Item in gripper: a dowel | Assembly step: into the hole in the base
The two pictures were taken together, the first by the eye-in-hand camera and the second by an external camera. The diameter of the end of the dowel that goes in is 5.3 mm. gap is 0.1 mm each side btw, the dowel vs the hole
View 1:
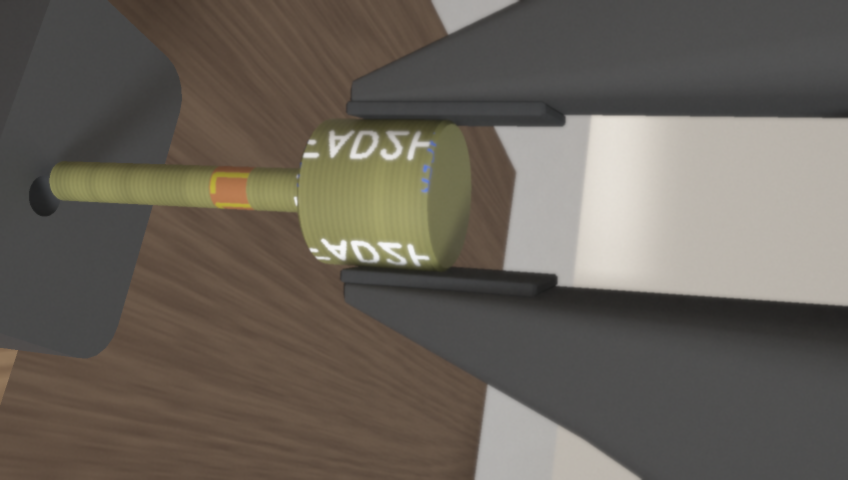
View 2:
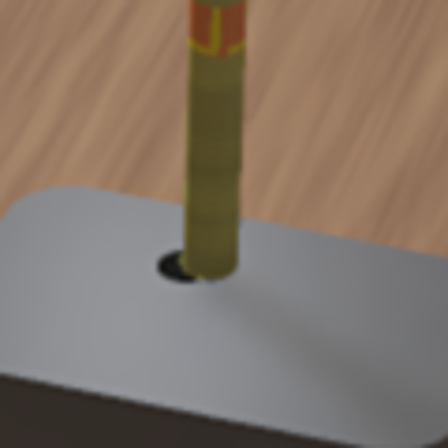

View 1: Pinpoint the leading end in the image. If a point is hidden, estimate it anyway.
(62, 180)
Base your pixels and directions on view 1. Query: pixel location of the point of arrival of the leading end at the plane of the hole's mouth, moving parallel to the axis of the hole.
(55, 180)
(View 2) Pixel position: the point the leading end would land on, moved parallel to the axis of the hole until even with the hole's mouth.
(209, 277)
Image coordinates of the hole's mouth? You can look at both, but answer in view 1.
(45, 196)
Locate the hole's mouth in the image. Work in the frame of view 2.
(185, 266)
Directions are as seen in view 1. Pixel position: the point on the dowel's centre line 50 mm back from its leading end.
(411, 194)
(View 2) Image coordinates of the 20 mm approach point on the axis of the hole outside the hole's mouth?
(190, 86)
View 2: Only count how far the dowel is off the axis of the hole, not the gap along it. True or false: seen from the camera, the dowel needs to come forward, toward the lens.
False
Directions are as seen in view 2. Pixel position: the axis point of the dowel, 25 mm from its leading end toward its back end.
(217, 39)
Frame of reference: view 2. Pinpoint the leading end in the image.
(210, 266)
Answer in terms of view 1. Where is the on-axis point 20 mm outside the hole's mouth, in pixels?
(171, 202)
